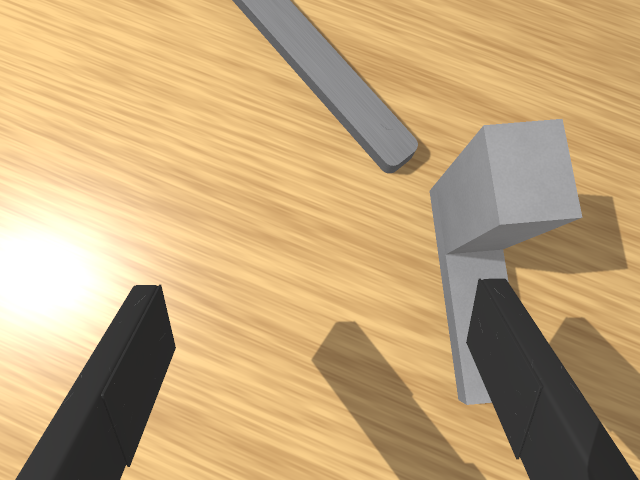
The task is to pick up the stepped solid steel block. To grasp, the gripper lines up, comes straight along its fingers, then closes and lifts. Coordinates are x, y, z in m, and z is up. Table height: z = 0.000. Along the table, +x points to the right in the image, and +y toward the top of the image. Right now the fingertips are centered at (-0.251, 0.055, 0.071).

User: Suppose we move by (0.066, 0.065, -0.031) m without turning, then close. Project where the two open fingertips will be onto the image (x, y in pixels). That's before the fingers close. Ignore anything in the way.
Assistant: (378, 145) and (606, 141)

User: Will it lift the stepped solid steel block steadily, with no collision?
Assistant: Yes.
